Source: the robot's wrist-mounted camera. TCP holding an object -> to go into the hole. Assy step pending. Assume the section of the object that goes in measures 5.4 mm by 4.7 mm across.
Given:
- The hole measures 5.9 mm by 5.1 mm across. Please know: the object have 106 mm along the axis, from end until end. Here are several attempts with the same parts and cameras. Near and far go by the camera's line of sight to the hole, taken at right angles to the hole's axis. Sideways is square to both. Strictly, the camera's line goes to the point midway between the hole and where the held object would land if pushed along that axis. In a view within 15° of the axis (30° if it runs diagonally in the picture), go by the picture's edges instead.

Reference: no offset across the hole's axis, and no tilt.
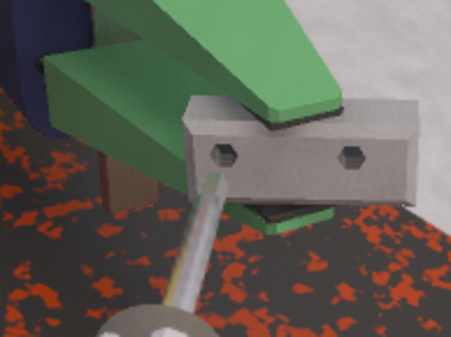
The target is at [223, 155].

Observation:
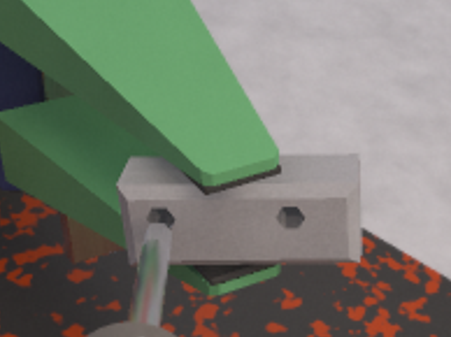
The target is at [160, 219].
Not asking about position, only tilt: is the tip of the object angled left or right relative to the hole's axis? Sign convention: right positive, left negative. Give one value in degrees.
-4

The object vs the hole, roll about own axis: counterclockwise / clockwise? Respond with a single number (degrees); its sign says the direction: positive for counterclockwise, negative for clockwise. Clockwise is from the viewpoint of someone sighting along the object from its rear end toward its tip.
0

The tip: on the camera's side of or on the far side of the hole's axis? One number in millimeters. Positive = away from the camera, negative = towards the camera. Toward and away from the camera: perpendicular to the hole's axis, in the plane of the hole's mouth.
1

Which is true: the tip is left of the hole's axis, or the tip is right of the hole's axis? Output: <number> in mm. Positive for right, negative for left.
1

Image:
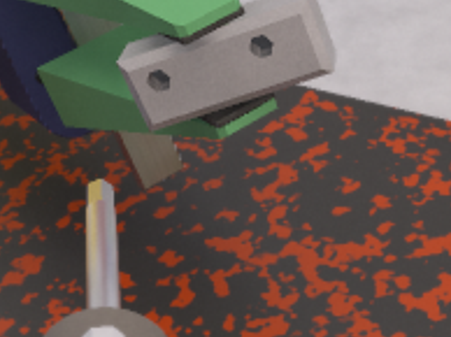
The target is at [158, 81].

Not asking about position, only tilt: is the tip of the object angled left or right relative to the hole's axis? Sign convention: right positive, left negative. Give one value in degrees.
-11

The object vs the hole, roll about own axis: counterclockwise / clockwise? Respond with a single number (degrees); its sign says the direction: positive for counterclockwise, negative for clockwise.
-1

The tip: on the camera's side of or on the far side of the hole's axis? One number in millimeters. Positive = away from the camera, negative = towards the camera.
1

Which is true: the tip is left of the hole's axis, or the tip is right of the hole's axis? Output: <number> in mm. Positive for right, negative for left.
-1

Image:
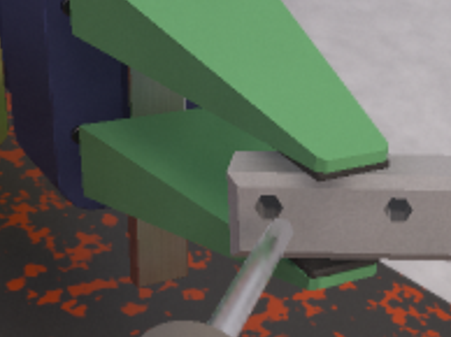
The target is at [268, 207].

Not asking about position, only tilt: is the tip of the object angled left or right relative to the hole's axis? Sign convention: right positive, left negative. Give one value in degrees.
7

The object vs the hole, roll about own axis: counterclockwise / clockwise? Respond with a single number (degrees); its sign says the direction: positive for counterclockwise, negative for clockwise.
-8

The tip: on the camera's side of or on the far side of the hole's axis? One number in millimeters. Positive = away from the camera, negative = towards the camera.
2

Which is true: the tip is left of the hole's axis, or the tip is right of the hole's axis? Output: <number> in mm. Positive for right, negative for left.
3

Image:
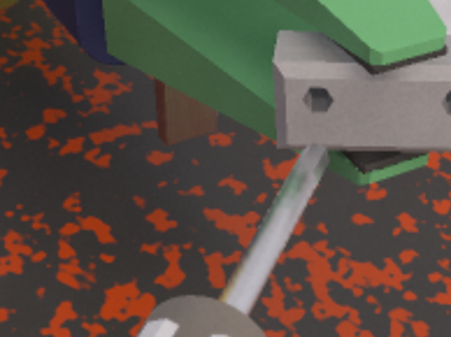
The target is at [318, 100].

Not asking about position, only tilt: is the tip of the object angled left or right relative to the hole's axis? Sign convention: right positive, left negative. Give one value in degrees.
12

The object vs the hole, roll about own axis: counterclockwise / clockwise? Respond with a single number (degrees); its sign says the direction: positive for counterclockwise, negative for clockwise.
-16

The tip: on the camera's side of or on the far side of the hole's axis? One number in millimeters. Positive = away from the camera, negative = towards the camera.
8

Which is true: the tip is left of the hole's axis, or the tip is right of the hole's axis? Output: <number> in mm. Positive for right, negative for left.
1

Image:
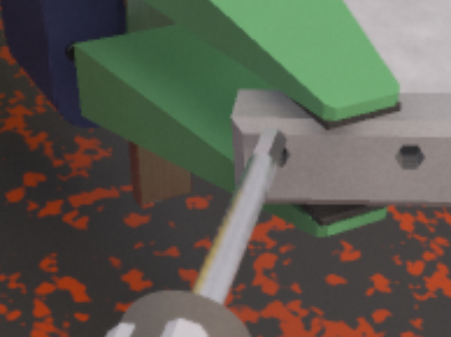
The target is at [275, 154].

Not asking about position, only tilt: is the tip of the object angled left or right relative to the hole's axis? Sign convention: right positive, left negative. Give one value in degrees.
6

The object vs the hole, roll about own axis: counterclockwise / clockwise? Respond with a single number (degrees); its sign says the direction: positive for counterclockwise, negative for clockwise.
5

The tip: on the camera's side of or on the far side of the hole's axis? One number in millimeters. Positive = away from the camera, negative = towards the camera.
-5

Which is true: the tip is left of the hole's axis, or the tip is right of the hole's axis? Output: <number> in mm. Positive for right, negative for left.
-1

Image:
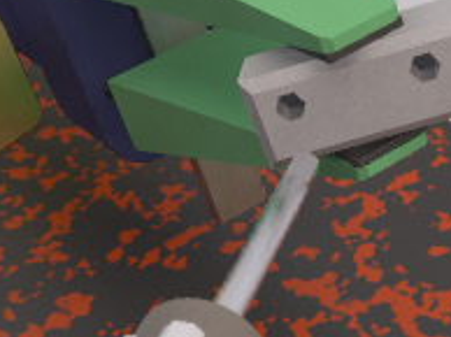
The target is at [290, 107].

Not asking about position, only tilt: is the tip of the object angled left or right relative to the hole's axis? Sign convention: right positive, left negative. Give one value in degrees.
10

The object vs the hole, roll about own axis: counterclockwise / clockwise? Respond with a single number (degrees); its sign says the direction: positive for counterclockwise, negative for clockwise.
1

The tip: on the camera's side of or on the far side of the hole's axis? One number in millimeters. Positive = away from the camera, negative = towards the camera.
9

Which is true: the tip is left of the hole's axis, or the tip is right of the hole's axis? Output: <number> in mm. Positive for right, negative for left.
5

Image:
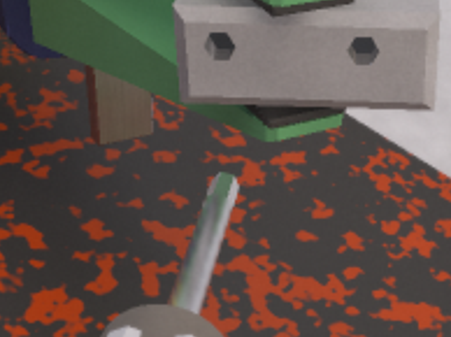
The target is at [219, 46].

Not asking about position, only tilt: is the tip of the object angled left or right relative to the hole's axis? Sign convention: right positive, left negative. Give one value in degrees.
1

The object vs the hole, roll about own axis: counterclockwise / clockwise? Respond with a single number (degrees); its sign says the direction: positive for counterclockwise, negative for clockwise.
-15

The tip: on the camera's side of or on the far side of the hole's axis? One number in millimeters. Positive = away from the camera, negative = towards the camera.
25

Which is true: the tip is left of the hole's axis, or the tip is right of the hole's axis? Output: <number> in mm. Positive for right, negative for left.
9
